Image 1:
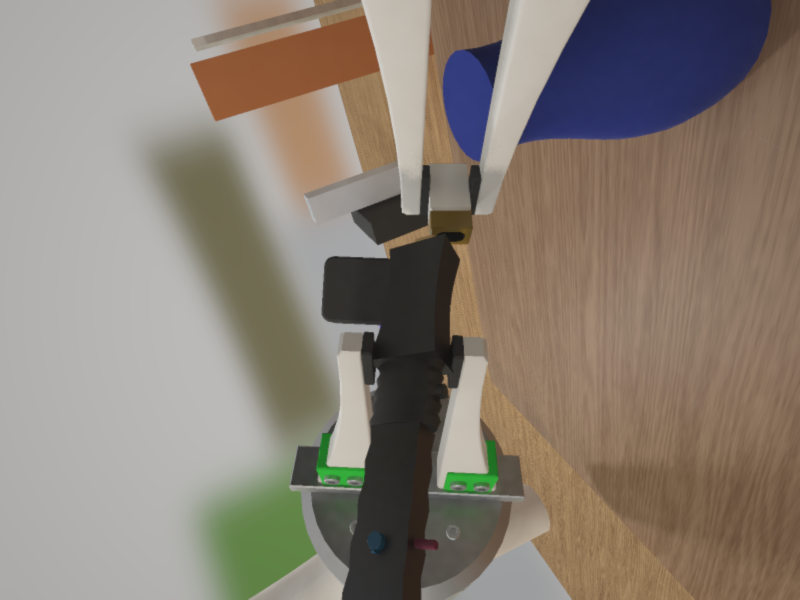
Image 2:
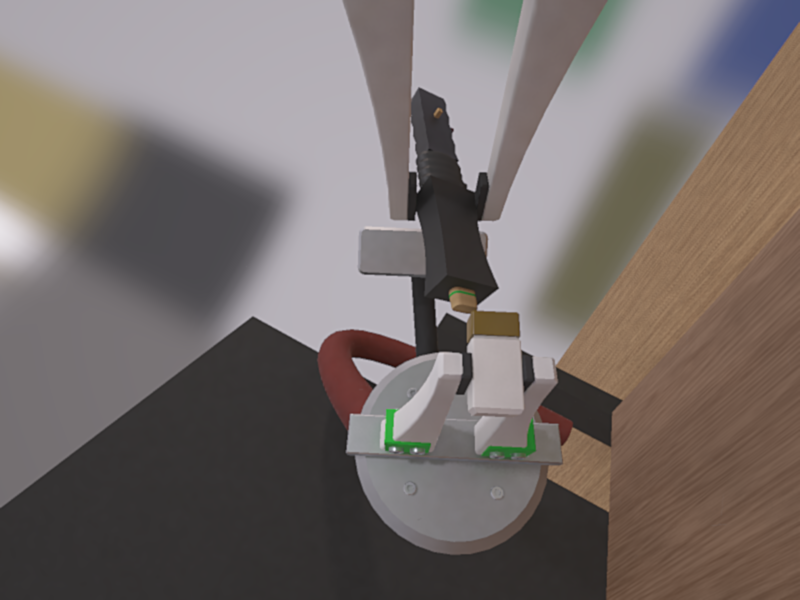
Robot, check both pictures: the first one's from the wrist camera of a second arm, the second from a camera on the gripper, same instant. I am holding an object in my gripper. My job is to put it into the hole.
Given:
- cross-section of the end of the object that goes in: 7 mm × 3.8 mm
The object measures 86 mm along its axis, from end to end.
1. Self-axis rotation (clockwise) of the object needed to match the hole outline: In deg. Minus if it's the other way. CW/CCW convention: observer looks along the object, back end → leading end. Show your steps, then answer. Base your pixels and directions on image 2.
Across its leading end, its midline runs from (453, 306) to (476, 311)
Matched to the hole, that would run from (451, 310) to (478, 308)
So it's rolled about 29° counterclockwise
So: 29
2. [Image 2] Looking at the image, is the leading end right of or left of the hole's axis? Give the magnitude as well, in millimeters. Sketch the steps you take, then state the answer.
Leading end at (464, 309), hole at (492, 316)
Gap along the axis ≈ 1.7 mm
Pushed straight in, it lands at (464, 315)
Its miss has a component of 27.3 px left
Scale that way ≈ 4.07 px/mm
Offset = 27.3 / 4.07 = 6.7 mm
So: Left, 6.7 mm
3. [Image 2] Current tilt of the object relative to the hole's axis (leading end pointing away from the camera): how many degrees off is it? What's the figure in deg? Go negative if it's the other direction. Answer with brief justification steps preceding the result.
Leading end at (464, 309)
50 mm back along its center line: (439, 171)
If it were straight, that would be at (463, 148)
The difference has a component of 17.1 px away from the camera
At about 2.17 px/mm, that's 17.1 / 2.17 = 7.9 mm
Its back end leans asin(7.9 / 50) = 9° that way, so its leading end points toward the camera
So: -9
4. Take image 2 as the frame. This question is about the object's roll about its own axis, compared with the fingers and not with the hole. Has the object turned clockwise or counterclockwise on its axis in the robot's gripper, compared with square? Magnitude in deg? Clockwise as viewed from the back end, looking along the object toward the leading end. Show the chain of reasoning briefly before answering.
Across its leading end, its midline runs from (453, 306) to (476, 311)
Square in the fingers, that would run from (451, 310) to (478, 308)
So it's rolled about 28° counterclockwise
So: Counterclockwise, 28°
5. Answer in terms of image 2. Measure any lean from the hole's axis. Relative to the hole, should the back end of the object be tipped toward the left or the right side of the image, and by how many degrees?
Toward the right side, 9 degrees
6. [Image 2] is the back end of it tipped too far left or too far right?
left
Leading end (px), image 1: (426, 241)
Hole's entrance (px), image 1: (450, 236)
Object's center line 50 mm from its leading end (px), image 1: (405, 412)
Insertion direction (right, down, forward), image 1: [0.00, -0.90, 0.44]
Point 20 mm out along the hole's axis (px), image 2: (490, 245)
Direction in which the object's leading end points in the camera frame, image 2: [0.08, 0.85, -0.52]
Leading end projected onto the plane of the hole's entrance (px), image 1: (426, 236)
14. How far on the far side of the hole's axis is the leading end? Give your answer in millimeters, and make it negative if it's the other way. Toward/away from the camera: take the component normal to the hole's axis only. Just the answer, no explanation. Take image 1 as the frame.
-1.2
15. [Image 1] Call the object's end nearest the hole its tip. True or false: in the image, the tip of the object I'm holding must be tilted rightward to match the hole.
False
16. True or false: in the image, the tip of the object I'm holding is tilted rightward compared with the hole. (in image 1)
True
